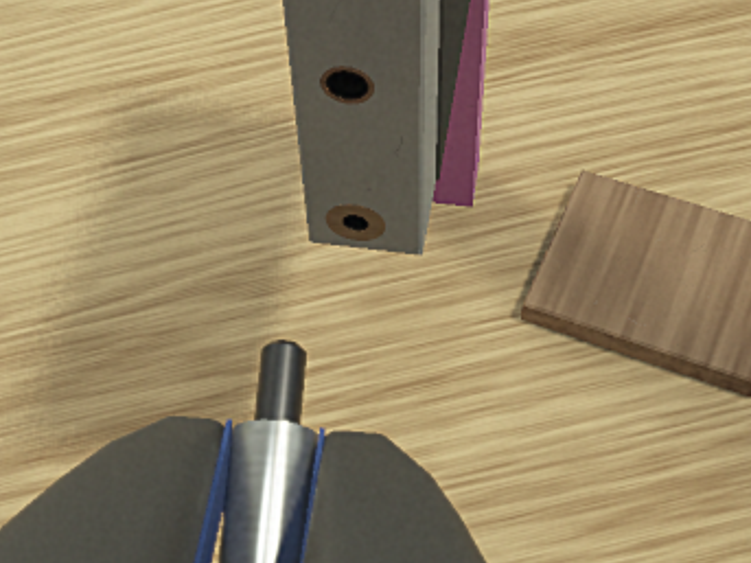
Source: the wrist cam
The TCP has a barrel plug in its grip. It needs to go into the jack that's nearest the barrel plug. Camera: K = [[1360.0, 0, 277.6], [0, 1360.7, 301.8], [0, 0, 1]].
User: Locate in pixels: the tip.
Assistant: [284, 345]
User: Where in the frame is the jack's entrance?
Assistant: [347, 85]
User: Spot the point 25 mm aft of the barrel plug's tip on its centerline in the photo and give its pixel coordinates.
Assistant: [264, 553]
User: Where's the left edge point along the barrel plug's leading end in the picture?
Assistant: [268, 343]
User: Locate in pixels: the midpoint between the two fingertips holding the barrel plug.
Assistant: [275, 446]
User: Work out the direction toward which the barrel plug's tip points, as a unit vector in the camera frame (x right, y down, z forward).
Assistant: [0.09, -0.92, 0.38]
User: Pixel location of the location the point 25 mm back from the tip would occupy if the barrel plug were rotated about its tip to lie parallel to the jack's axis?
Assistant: [240, 539]
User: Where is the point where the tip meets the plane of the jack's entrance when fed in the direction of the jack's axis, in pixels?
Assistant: [348, 66]
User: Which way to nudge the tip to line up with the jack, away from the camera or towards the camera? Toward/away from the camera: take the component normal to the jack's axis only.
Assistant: Away
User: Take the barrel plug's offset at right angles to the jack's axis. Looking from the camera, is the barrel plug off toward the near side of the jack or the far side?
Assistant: Near side
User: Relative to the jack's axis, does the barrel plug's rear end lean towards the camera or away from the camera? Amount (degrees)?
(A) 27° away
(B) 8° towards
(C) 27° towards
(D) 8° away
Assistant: D
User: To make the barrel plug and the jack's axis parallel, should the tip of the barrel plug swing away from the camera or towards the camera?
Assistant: Away
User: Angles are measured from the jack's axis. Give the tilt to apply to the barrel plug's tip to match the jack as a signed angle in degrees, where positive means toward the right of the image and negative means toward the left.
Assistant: +7°
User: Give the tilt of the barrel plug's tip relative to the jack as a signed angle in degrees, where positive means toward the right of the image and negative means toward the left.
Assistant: -7°
